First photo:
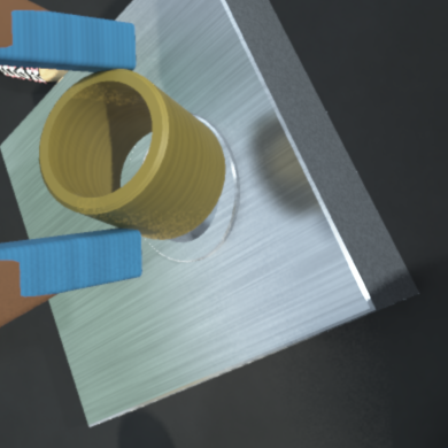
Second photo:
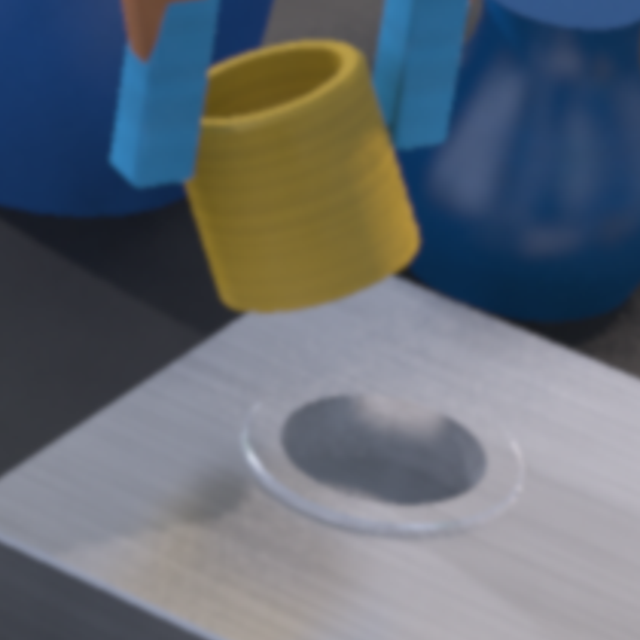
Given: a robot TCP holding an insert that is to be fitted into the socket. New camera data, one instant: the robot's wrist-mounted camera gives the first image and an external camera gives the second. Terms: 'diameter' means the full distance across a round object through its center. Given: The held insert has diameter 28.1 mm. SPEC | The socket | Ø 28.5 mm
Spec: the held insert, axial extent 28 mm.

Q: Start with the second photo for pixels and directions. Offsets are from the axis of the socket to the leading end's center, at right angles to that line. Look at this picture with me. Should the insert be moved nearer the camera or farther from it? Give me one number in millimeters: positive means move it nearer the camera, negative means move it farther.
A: +11.0 mm
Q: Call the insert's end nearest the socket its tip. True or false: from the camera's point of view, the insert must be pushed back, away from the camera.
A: False
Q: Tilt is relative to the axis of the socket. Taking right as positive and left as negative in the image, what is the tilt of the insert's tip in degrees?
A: 24.2°
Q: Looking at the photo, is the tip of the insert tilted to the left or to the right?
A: To the right.
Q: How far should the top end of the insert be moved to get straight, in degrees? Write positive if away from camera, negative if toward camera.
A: -4.2°
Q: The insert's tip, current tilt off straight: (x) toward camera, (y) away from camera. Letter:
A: x
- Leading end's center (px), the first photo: (165, 175)
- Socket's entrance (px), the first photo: (176, 187)
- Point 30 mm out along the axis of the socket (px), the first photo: (84, 194)
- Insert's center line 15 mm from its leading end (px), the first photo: (131, 157)
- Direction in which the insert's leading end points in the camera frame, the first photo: [0.48, 0.27, 0.84]
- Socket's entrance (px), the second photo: (383, 448)
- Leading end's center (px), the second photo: (319, 265)
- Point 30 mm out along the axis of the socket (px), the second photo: (416, 257)
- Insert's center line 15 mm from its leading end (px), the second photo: (289, 166)
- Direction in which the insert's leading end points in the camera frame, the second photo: [0.29, 0.91, 0.31]
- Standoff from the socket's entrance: 20.4 mm
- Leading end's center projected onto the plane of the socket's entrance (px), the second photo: (299, 393)
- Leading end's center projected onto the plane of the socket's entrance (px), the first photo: (225, 171)
